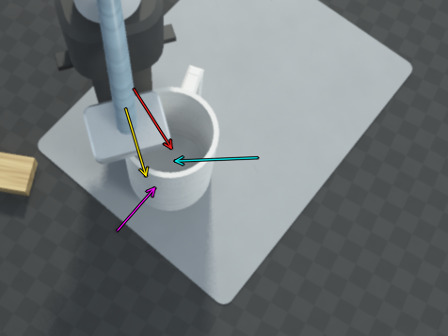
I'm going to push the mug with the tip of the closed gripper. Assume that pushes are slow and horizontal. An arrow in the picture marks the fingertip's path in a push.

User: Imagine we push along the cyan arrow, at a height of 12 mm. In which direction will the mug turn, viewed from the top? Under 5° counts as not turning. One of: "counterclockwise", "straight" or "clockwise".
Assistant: straight
